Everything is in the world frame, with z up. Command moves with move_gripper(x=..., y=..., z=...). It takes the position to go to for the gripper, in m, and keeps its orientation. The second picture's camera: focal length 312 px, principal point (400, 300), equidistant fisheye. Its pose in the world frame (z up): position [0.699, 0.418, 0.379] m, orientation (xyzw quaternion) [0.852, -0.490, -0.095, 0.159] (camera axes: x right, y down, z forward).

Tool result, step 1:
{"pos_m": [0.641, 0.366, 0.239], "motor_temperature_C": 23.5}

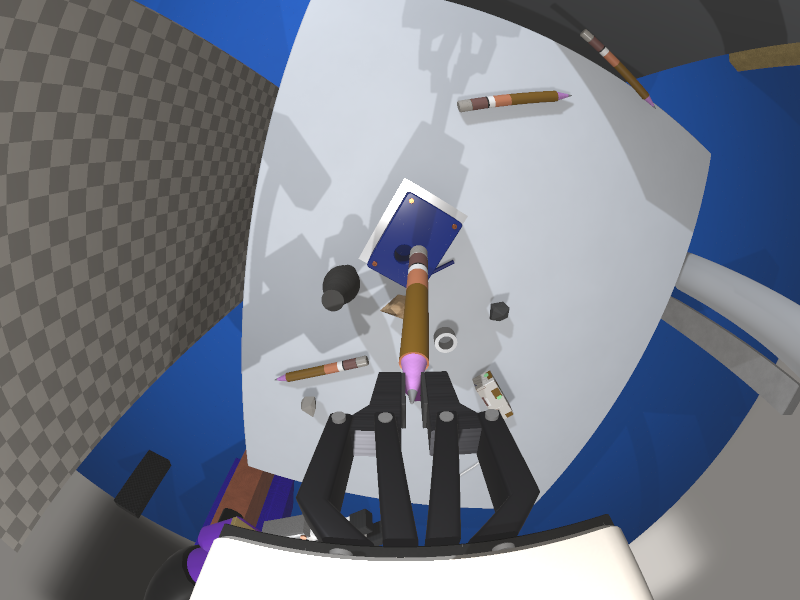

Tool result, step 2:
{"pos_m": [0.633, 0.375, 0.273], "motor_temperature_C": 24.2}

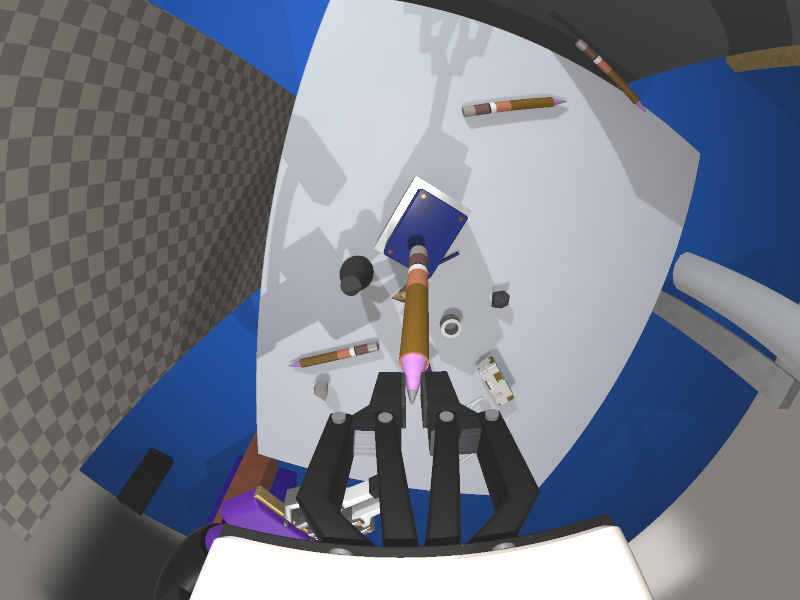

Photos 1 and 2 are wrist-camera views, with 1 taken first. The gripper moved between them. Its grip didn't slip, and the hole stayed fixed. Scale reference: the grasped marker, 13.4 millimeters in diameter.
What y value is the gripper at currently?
0.375

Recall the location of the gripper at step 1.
[0.641, 0.366, 0.239]

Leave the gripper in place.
move_gripper(x=0.633, y=0.375, z=0.273)

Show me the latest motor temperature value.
24.2 C
